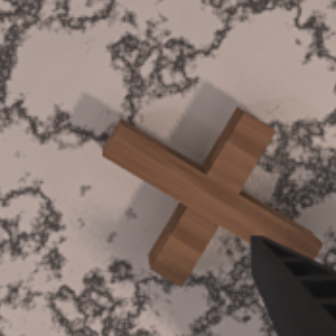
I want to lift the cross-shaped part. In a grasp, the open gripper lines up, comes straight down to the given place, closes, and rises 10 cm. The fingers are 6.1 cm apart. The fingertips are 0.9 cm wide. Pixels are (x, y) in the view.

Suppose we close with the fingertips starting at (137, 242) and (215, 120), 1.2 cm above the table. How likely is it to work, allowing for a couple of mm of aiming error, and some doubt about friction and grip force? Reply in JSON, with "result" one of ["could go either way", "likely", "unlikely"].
{"result": "could go either way"}
